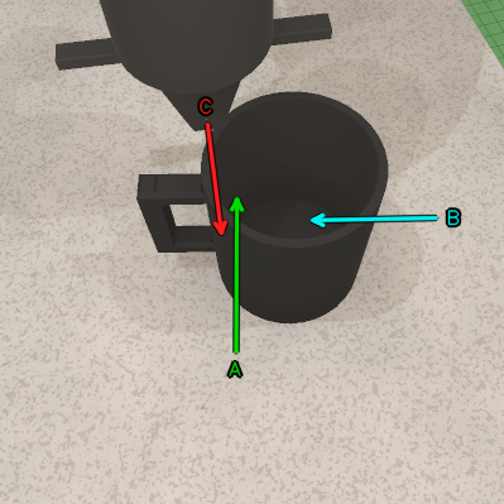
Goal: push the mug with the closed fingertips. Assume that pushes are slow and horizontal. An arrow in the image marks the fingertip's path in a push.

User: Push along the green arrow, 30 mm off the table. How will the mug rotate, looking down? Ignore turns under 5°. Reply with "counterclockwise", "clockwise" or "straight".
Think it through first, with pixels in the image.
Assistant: The push goes from (236, 351) to (237, 199).
In the image, it goes mostly up.
The center of mass is at (276, 223). Projected to the push's height, it's at (276, 230).
The push's line passes left of the center of mass.
Pushing up, left of the center of mass, turns it clockwise.
Answer: clockwise
